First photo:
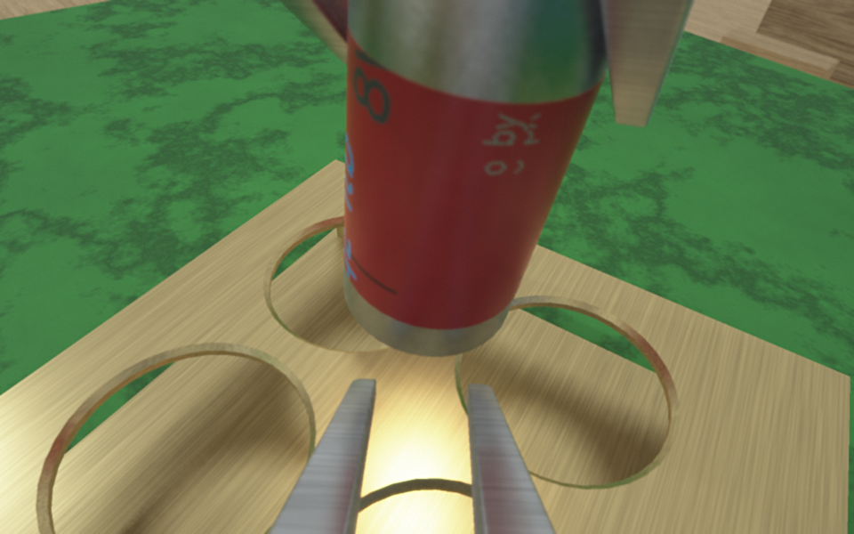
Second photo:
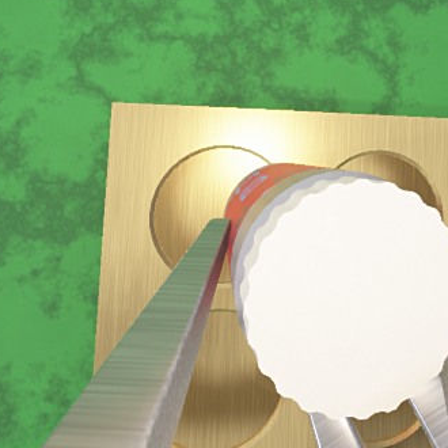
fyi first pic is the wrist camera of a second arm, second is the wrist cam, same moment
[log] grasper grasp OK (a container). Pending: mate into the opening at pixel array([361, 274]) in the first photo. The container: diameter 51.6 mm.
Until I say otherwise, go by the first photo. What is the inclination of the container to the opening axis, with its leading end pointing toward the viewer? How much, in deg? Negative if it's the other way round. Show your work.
Leading end at (427, 289)
50 mm back along its center line: (454, 156)
If it were straight, that would be at (438, 149)
The difference has a component of 6.2 px toward the viewer
At about 2.29 px/mm, that's 6.2 / 2.29 = 2.7 mm
Its tail end leans asin(2.7 / 50) = 3° that way, so its leading end points away from the viewer
Answer: -3
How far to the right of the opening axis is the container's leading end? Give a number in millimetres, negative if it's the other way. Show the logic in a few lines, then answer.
Leading end at (427, 289), opening at (361, 274)
Gap along the axis ≈ 9.1 mm
Pushed straight in, it lands at (425, 308)
Its miss has a component of 64.3 px to the right
Scale that way ≈ 3.02 px/mm
Offset = 64.3 / 3.02 = 21.3 mm
Answer: 21.3
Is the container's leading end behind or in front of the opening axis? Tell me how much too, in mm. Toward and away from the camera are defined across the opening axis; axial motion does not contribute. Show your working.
Leading end at (427, 289), opening at (361, 274)
Gap along the axis ≈ 9.1 mm
Pushed straight in, it lands at (425, 308)
Its miss has a component of 32.8 px toward the viewer
Scale that way ≈ 2.22 px/mm
Offset = 32.8 / 2.22 = 14.8 mm
Answer: 14.8 mm in front
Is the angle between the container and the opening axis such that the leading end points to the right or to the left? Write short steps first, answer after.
Leading end at (427, 289)
50 mm back along its center line: (454, 156)
If it were straight, that would be at (438, 149)
The difference has a component of 14.9 px to the right
At about 4.12 px/mm, that's 14.9 / 4.12 = 3.6 mm
Its tail end leans asin(3.6 / 50) = 4° that way, so its leading end points to the left
Answer: left
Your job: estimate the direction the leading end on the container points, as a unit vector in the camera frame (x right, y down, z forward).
[-0.13, 0.67, 0.73]
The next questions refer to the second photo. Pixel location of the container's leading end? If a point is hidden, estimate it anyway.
(281, 220)
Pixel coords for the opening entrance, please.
(223, 215)
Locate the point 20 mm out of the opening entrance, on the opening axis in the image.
(220, 222)
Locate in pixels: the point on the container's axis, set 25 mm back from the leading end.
(291, 229)
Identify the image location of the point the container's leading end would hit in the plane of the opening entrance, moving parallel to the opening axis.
(280, 217)
